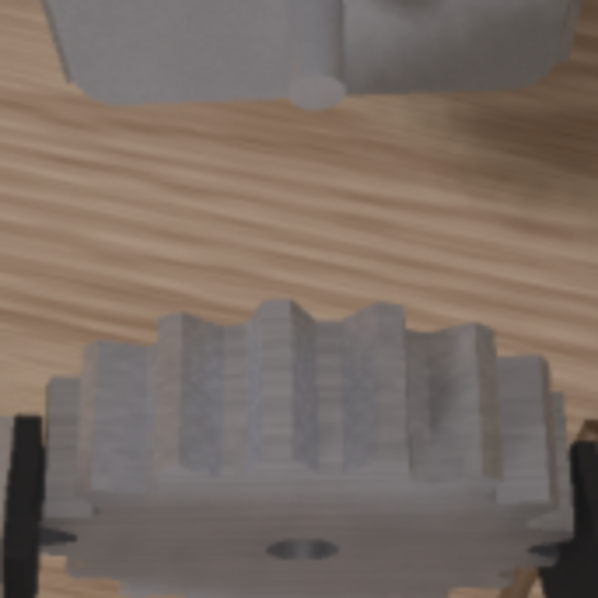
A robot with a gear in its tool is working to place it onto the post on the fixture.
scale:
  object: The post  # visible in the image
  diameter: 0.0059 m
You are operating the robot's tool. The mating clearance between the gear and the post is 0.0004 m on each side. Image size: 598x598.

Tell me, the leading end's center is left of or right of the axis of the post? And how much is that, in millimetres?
1.9 mm left

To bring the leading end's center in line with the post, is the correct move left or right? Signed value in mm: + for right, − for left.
1.9

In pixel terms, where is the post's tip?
(316, 93)

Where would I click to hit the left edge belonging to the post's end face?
(288, 93)

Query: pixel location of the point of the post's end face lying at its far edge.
(316, 110)

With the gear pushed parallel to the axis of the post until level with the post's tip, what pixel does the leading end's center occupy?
(298, 93)

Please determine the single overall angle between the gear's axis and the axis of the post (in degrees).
0
